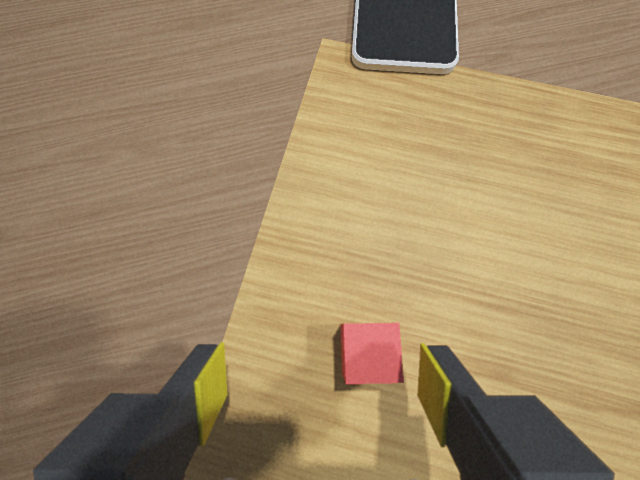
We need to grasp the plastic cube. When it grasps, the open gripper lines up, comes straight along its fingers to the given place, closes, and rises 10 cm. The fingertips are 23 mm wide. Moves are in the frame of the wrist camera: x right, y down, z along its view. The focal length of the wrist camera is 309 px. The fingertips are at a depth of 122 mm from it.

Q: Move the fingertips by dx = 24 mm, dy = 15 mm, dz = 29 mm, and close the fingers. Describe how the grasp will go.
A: It's held firmly, and lifts cleanly.

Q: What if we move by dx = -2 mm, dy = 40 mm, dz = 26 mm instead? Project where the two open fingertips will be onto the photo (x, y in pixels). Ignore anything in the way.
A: (237, 428) and (396, 429)

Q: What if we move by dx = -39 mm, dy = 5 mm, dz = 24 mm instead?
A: (159, 357) and (320, 358)

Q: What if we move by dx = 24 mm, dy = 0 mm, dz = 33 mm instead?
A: (292, 341) and (444, 342)
